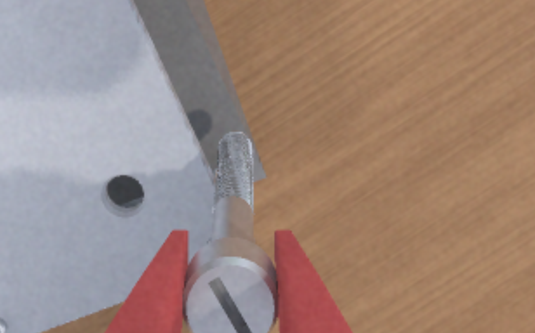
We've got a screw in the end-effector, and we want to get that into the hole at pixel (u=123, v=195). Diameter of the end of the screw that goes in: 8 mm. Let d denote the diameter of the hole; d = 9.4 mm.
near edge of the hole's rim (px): (128, 177)
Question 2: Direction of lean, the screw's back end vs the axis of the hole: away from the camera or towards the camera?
towards
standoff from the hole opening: 1.8 mm
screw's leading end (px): (235, 147)
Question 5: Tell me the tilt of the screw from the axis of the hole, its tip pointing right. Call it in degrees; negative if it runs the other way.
-2
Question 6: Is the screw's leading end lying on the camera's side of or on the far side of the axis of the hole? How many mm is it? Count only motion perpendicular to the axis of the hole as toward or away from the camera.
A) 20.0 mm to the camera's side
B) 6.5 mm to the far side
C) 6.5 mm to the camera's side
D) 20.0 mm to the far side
A
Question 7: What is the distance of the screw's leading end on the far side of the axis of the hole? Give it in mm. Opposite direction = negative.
-20.0
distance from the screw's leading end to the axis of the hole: 30.1 mm
